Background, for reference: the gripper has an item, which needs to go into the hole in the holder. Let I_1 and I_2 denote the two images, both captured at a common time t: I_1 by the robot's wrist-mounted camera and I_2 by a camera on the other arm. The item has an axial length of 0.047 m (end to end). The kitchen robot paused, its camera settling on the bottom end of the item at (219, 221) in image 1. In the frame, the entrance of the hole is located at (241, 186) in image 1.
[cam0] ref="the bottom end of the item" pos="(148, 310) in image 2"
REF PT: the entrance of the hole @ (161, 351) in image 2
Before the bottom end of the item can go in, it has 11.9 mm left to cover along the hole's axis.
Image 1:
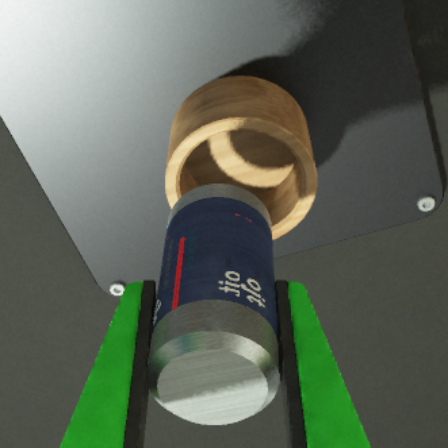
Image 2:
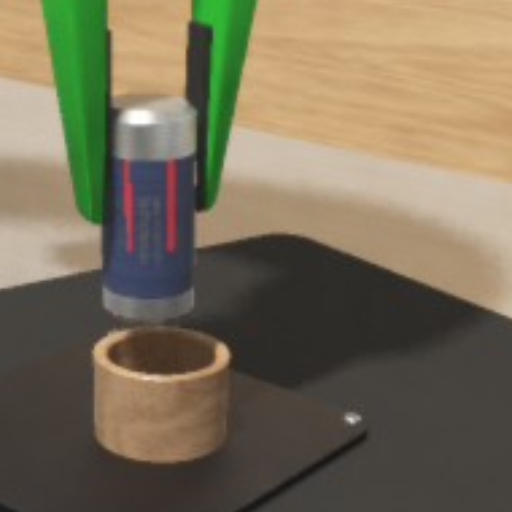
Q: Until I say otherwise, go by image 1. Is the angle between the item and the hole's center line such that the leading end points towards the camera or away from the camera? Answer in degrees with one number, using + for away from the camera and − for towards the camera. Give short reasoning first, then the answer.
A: Leading end at (219, 221)
30 mm back along its center line: (215, 316)
If it were straight, that would be at (219, 316)
The difference has a component of 0.9 px away from the camera
At about 4.1 px/mm, that's 0.9 / 4.1 = 0.2 mm
Its tail end leans asin(0.2 / 30) = 0° that way
So: 0

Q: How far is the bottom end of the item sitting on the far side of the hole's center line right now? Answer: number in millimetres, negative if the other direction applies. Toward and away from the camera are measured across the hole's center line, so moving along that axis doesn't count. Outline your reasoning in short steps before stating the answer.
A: Image 1: leading end at (219, 221), hole at (241, 186)
Image 2: leading end at (148, 310), hole at (161, 351)
Let g be the gap along the axis, d the offset away from image 1's camera, and s the offset to the right in image 1
s ≈ -4.8 mm
In image 1 it looks 7.4 mm out along the axis: 0.53 g + 0.84 d + 0.02 s = 7.4
In image 2 it looks 9.6 mm out along the axis: 0.93 g - 0.32 d + 0.2 s = 9.6
Solving: g = 11.9 mm, d = 1.4 mm
So: 1.4

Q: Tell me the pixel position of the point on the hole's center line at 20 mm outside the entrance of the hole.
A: (243, 238)

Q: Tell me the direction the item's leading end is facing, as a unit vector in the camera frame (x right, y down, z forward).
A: [0.03, -0.57, 0.82]

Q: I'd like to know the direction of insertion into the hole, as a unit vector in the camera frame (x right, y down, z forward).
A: [0.01, -0.56, 0.83]

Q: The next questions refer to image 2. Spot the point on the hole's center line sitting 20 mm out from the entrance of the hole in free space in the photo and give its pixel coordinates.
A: (163, 272)

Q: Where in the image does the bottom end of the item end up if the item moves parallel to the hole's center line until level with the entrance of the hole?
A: (148, 356)

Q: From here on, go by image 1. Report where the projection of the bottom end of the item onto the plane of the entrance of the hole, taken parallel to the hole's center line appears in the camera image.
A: (219, 191)

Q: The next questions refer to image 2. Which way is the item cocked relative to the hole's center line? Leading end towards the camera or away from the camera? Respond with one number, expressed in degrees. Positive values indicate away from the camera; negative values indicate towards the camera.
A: 1
